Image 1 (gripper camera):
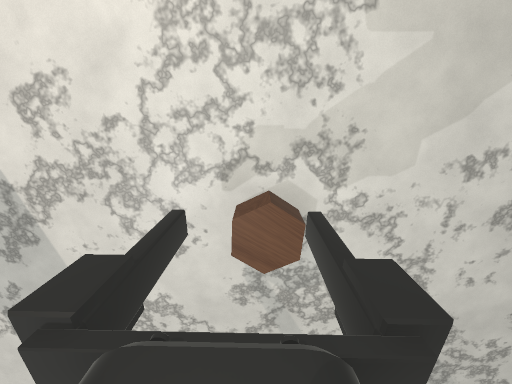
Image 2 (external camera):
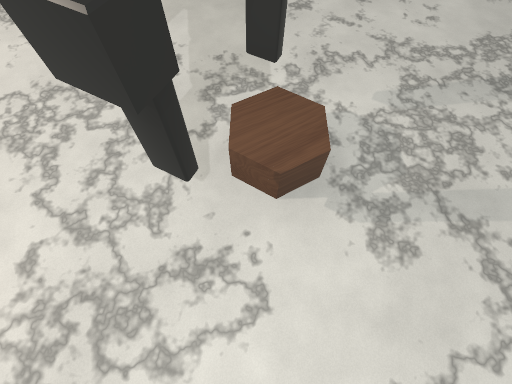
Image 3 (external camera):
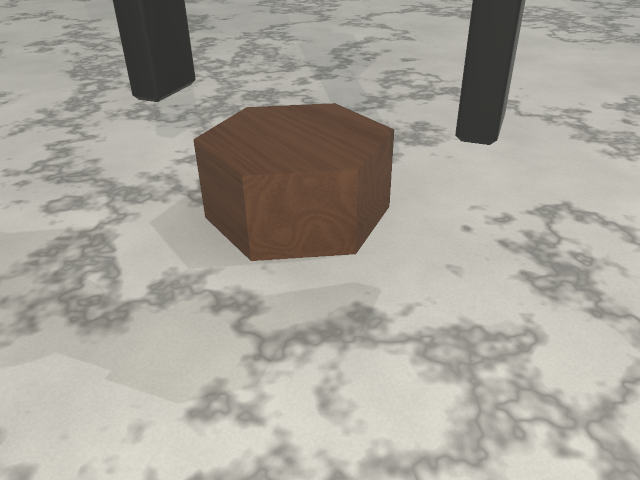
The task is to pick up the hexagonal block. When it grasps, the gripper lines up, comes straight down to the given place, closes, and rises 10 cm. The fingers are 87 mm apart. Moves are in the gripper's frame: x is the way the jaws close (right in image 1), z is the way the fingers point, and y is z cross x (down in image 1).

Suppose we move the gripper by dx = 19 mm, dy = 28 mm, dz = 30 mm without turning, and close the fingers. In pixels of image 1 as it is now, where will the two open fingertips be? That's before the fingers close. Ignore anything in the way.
[222, 234] and [316, 236]

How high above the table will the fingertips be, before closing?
23 mm

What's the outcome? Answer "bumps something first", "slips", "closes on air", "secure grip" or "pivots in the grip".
secure grip

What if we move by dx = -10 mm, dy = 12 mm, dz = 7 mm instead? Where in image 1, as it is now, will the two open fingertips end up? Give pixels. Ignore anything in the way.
[180, 231] and [290, 232]
